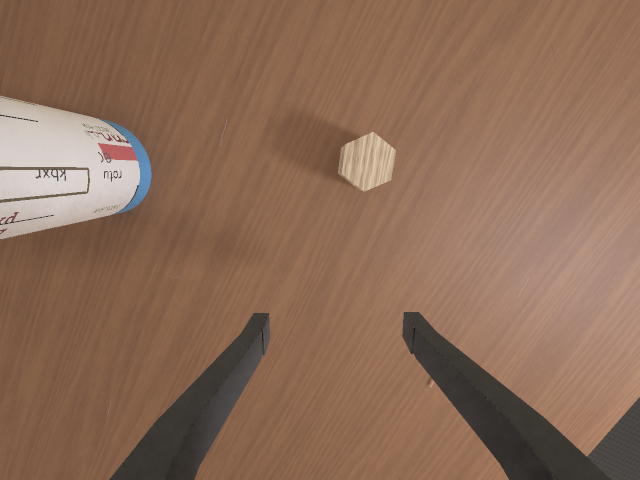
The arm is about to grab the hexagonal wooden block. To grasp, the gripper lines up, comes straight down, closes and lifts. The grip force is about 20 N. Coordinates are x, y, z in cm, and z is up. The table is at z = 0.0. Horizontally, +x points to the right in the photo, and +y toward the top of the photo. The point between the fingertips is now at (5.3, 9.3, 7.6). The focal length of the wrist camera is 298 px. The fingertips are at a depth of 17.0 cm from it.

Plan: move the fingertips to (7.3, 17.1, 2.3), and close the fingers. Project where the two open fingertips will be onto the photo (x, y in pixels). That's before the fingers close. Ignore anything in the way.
(306, 181) and (418, 181)

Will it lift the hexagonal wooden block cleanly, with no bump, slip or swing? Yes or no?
Yes

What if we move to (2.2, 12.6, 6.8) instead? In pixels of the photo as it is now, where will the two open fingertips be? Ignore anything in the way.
(214, 264) and (347, 263)

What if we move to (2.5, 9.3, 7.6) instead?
(220, 325) and (353, 324)

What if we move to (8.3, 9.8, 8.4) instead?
(323, 323) and (462, 322)

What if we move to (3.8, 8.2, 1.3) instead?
(264, 296) and (361, 296)

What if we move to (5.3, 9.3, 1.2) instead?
(282, 283) and (380, 282)

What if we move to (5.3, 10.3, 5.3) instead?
(274, 291) and (393, 291)

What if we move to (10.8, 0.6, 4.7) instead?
(355, 411) and (458, 410)

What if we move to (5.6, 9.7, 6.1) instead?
(278, 307) and (401, 306)
